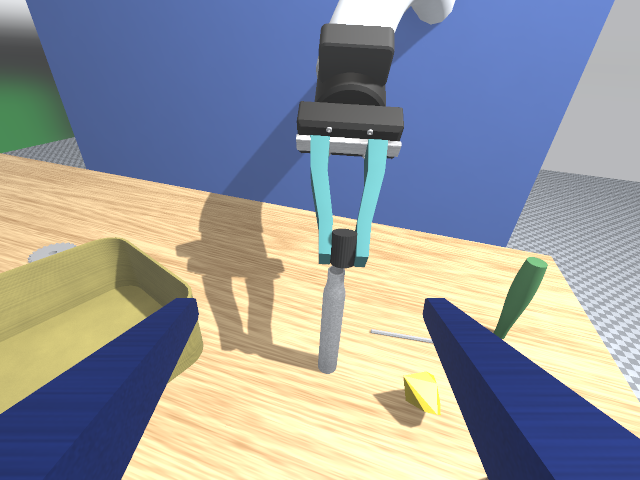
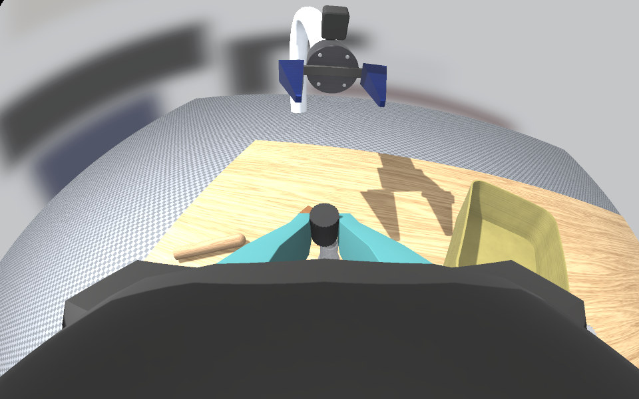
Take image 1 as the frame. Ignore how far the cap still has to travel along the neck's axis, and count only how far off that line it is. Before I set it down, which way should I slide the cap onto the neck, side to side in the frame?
Left
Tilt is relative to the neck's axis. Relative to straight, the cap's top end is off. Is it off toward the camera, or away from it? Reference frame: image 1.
away
